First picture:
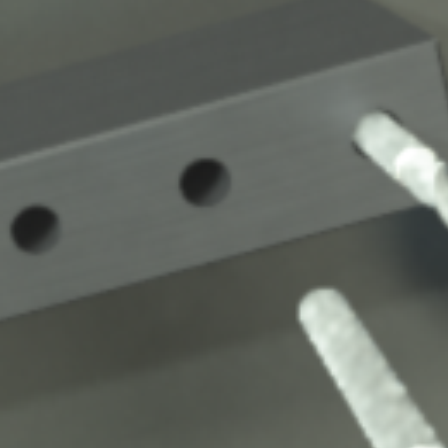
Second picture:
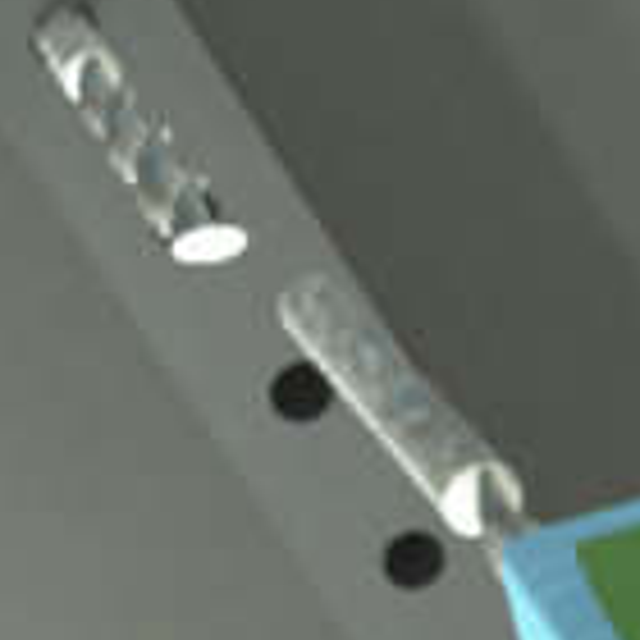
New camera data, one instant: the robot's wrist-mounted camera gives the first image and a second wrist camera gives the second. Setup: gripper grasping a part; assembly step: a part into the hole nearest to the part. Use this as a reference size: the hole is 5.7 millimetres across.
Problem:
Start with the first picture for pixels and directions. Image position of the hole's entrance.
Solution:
(205, 182)
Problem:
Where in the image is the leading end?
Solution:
(322, 309)
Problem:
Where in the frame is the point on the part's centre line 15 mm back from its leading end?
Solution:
(367, 380)
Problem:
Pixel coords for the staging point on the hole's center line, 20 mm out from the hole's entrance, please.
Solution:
(246, 239)
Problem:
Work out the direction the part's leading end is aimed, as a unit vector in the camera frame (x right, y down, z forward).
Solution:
[0.03, -0.30, 0.95]
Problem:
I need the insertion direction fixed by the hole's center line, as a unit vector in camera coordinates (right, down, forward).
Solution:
[0.01, -0.25, 0.97]
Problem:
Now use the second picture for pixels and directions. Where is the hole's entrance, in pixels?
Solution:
(185, 217)
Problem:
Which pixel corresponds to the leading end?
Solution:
(307, 302)
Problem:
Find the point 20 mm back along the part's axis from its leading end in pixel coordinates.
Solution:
(413, 420)
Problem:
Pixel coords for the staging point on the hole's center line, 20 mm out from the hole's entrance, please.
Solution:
(243, 302)
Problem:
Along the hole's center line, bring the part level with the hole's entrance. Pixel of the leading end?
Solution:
(201, 163)
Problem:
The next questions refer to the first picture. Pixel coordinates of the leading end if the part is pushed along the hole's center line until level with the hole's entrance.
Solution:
(242, 204)
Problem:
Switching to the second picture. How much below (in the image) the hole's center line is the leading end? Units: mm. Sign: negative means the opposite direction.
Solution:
-5
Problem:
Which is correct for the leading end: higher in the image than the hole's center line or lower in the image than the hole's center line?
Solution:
Higher
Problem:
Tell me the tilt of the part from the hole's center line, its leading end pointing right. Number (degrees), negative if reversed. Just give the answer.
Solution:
-3
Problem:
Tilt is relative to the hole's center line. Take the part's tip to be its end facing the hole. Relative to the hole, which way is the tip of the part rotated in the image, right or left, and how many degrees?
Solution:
Left, 3 degrees
